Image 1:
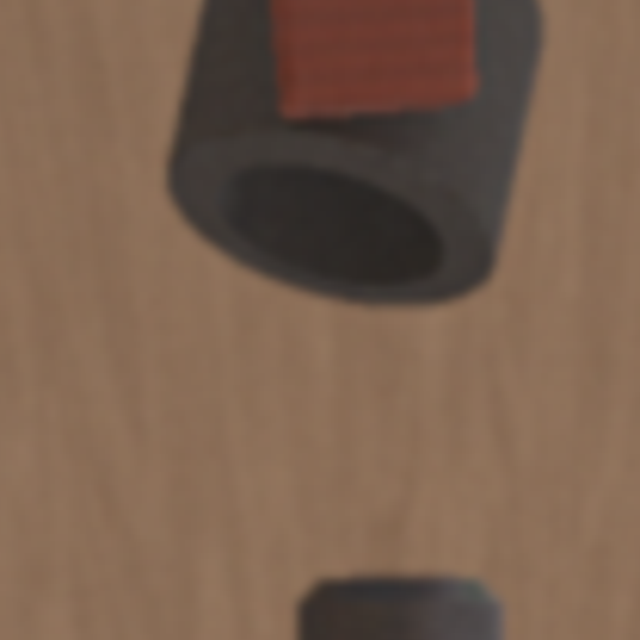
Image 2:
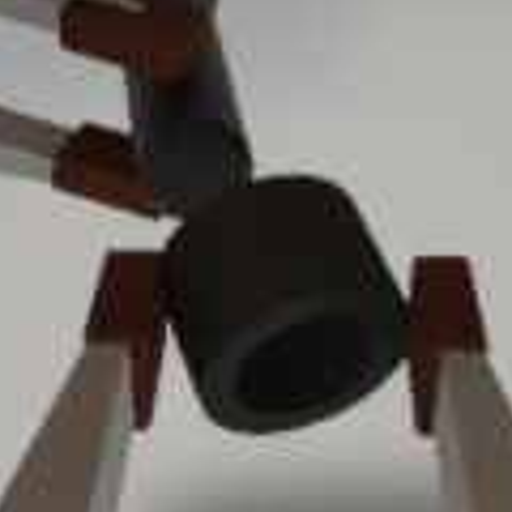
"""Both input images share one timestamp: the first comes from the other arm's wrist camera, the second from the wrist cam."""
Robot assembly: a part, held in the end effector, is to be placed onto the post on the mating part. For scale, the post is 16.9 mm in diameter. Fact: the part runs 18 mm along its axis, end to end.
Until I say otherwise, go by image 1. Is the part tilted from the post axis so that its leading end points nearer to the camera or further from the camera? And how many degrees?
nearer, 14°

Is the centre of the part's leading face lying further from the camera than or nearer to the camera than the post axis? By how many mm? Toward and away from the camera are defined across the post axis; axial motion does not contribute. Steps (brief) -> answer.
Image 1: leading end at (331,229), post at (399,577)
Image 2: leading end at (258,253), post at (196,179)
Let g be the gap along the axis, d the offset away from image 1's camera, and s the offset to the right in image 1
s ≈ -5.3 mm
In image 1 it looks 26.2 mm out along the axis: 1.0 g - 0.02 d = 26.2
In image 2 it looks 5.6 mm across the axis (right is positive): 0.96 d - 0.28 s = 5.6
Solving: g = 26.3 mm, d = 4.3 mm
Answer: further, 4.3 mm

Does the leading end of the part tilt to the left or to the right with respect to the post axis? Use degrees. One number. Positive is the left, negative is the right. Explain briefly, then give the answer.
Leading end at (331,229)
10 mm back along its center line: (358,103)
If it were straight, that would be at (329,86)
The difference has a component of 27.7 px to the right
At about 12.84 px/mm, that's 27.7 / 12.84 = 2.2 mm
Its tail end leans asin(2.2 / 10) = 13° that way, so its leading end points to the left
Answer: 13
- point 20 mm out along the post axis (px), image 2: (213,259)
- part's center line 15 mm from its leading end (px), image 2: (300,347)
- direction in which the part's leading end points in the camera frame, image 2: [-0.34, -0.81, 0.48]
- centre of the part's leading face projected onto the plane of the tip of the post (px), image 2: (231,147)
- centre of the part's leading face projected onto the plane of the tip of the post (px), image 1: (334,578)

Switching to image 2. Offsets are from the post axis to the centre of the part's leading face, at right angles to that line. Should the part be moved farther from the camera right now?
Yes

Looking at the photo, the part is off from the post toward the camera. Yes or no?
Yes

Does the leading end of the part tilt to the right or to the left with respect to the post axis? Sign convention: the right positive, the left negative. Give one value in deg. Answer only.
-9

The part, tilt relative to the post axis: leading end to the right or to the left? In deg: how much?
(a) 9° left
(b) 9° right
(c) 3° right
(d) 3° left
a
